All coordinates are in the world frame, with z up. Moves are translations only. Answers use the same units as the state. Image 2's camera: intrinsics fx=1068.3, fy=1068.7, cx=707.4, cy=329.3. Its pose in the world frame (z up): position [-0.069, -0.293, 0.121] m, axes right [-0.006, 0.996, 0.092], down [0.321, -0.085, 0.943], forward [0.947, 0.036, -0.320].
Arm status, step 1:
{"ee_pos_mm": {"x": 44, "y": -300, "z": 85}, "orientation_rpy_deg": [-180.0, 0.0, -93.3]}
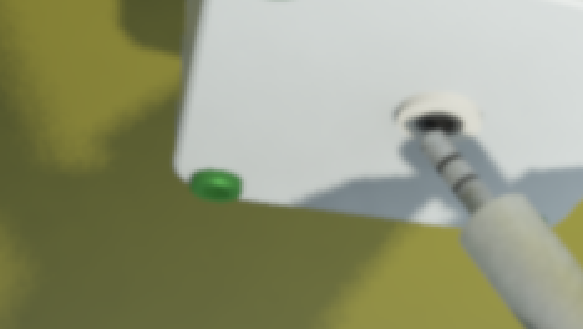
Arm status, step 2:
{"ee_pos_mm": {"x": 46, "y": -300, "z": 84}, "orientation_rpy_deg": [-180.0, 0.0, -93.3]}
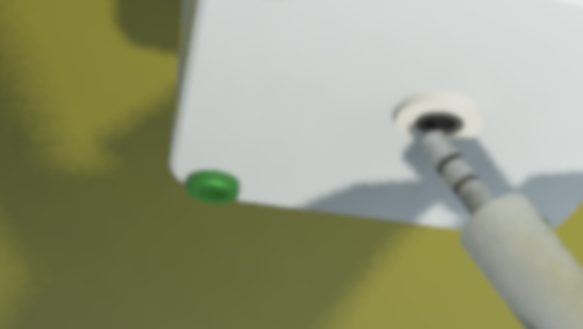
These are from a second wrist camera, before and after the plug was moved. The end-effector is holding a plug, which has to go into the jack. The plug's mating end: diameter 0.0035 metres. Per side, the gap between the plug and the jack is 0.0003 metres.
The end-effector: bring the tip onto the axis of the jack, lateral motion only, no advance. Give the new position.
{"x": 48, "y": -299, "z": 84}

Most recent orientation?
[-180.0, 0.0, -93.3]
